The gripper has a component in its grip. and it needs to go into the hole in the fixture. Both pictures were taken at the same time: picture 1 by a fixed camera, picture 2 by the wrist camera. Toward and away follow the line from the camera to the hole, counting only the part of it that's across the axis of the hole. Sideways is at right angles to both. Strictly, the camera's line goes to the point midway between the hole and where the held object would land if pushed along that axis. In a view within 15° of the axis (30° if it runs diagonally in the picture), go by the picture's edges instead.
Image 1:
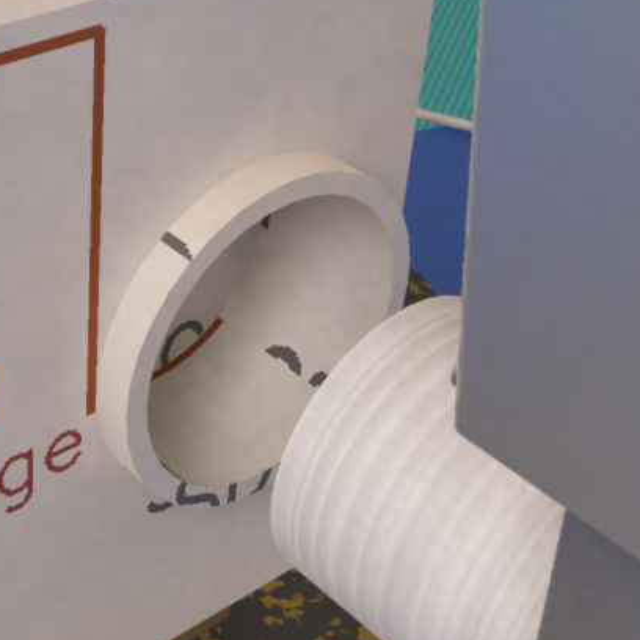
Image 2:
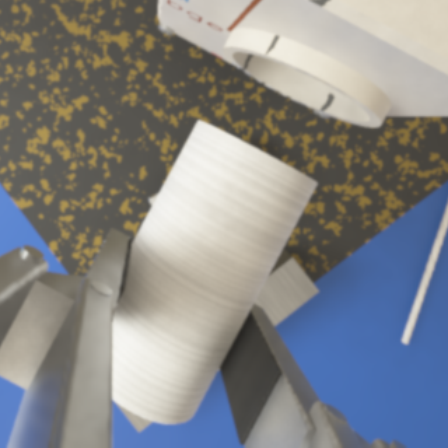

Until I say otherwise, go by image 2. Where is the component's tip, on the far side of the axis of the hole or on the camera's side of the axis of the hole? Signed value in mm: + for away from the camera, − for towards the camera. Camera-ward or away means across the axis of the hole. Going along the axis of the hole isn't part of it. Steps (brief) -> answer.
Image 2: leading end at x=256, y=151, hole at x=297, y=87
Image 1: leading end at x=388, y=436, hole at x=276, y=344
Let g be the gap along the axis, d the offset away from image 2's camera, and s the offset to the right in image 2
s ≈ -2.0 mm
In image 2 it looks 22.5 mm out along the axis: 0.98 g + 0.18 d = 22.5
In image 1 it looks 1.2 mm across the axis (down is positive): 0.53 d - 0.85 s = 1.2
Solving: g = 23.1 mm, d = -0.9 mm
=> -0.9
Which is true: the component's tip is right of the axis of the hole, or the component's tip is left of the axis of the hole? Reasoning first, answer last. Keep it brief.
Leading end at x=256, y=151, hole at x=297, y=87
Gap along the axis ≈ 23.0 mm
Pushed straight in, it lands at x=291, y=84
Its miss has a component of 6.9 px left
Scale that way ≈ 3.38 px/mm
Offset = 6.9 / 3.38 = 2.0 mm
=> Left
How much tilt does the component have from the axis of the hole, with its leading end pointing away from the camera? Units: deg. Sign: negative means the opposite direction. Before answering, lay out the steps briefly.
If it were straight, the component would be seen about 88° from end-on
It's seen about 88° from end-on
Its rear end leans 88 - 88 = 0°
=> 0
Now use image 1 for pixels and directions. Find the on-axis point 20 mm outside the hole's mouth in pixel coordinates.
x=383, y=421
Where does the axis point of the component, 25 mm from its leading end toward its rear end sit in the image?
x=545, y=550
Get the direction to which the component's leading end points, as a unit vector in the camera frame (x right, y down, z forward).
[-0.65, -0.45, 0.61]
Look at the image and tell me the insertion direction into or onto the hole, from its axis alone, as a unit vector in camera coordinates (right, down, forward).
[-0.66, -0.45, 0.61]
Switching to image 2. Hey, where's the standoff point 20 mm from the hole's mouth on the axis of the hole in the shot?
x=266, y=145
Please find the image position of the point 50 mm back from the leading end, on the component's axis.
x=178, y=296
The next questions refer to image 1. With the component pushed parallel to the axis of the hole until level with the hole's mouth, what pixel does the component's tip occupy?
x=264, y=346
